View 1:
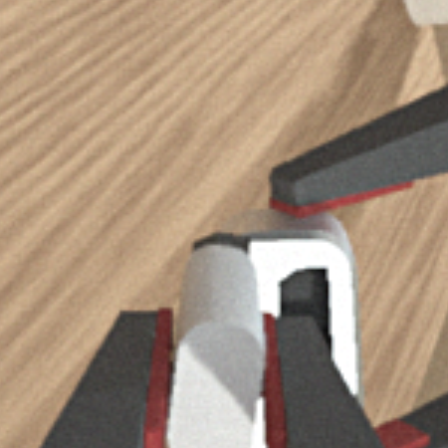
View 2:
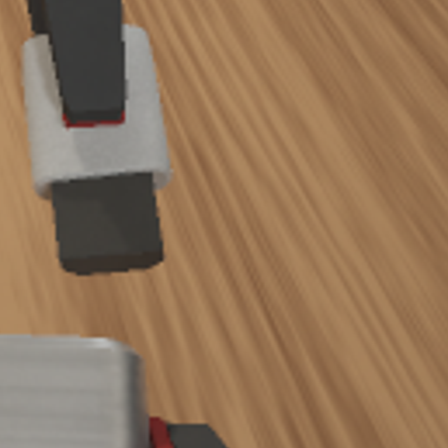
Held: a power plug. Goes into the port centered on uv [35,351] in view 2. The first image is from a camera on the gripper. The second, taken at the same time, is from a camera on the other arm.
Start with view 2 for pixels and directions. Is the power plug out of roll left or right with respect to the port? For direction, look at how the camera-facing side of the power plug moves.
Left
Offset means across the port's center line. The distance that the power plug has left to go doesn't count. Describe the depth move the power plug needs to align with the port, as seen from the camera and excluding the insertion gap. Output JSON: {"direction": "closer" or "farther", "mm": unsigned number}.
{"direction": "closer", "mm": 17.4}
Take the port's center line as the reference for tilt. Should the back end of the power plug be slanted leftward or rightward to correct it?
It should be slanted rightward.
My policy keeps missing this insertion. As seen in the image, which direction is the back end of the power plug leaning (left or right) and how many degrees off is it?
Left, 4.6 degrees
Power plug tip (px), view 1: (216, 276)
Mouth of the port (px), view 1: (305, 311)
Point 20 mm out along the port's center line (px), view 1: (314, 357)
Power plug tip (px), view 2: (112, 264)
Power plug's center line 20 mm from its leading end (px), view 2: (97, 145)
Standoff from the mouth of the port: 17.6 mm
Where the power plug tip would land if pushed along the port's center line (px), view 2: (118, 380)
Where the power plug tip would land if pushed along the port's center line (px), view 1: (216, 242)
